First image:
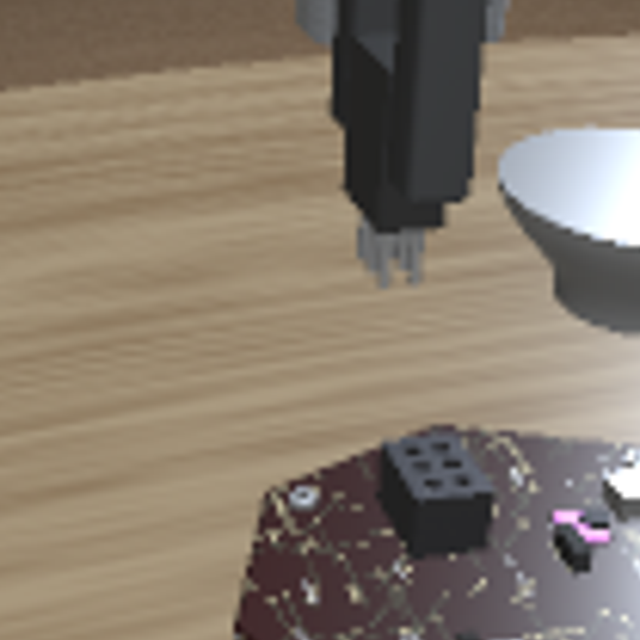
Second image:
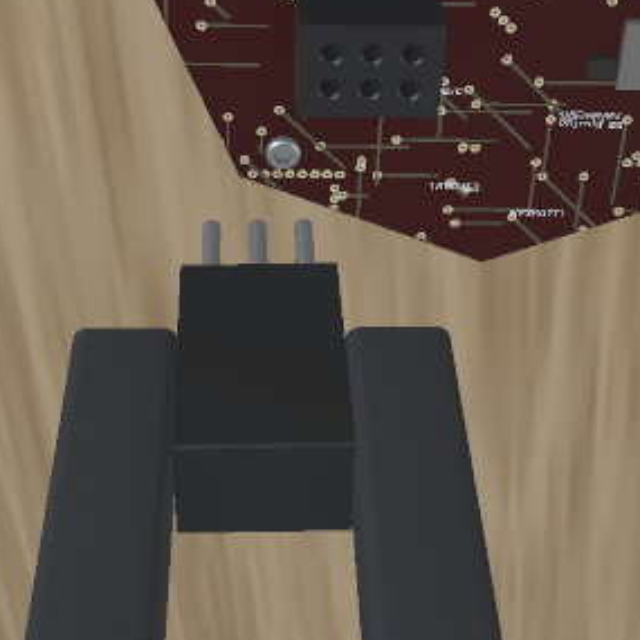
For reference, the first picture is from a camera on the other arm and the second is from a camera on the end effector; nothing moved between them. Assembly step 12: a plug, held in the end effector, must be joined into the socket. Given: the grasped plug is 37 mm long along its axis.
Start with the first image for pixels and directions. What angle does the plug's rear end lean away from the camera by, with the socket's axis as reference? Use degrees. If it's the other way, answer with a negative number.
0

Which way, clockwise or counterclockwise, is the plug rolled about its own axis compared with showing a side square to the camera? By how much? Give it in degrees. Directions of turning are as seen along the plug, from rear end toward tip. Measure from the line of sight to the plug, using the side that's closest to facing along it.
Can't tell exactly from this view: probably between 8° clockwise and 28° counterclockwise. A closer look or another angle would help.

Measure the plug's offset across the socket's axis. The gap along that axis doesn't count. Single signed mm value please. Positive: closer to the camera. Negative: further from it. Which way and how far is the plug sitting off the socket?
-11.2

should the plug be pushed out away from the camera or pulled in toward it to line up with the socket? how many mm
pulled in toward the camera, 11.2 mm

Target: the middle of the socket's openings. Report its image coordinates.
(437, 465)

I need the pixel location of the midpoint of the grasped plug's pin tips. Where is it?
(387, 270)

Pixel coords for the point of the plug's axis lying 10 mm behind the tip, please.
(392, 213)

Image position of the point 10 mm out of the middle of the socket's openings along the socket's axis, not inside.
(442, 412)

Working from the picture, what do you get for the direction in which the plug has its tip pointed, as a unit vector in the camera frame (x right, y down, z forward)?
[-0.03, 0.77, 0.63]

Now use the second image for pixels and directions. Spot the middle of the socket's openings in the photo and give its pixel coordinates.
(370, 72)

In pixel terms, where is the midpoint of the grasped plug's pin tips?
(257, 244)

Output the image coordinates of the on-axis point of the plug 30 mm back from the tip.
(262, 433)

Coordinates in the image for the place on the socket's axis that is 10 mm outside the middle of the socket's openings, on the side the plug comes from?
(376, 113)

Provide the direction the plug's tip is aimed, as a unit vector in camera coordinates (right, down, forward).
[-0.02, -0.55, 0.83]

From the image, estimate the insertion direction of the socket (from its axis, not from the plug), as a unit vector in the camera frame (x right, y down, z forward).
[-0.01, -0.55, 0.83]

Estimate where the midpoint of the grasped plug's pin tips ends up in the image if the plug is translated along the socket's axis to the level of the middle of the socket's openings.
(255, 110)

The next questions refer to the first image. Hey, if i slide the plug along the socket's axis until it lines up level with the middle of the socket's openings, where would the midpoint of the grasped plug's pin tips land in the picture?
(376, 424)

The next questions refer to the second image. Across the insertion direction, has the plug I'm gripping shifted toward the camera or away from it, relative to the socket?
It has shifted away from the camera.

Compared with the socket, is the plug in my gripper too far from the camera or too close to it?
It's too far from the camera.
